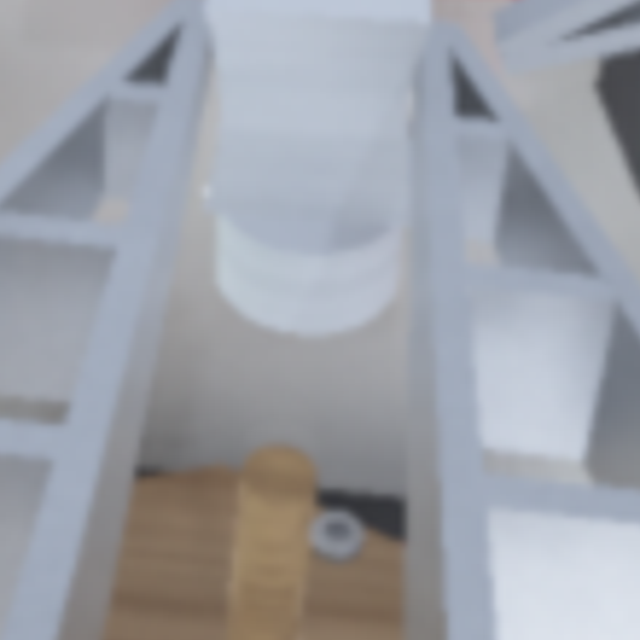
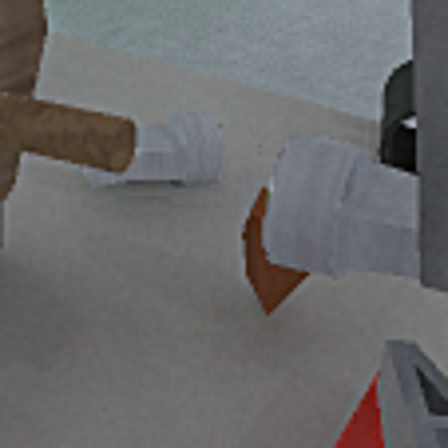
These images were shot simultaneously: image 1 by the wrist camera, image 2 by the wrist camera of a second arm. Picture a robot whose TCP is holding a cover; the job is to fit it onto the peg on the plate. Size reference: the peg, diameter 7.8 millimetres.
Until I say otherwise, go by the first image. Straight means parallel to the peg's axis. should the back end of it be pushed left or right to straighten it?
right
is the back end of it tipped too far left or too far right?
left
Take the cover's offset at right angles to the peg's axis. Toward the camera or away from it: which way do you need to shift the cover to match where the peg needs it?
Toward
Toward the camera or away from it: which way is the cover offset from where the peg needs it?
Away
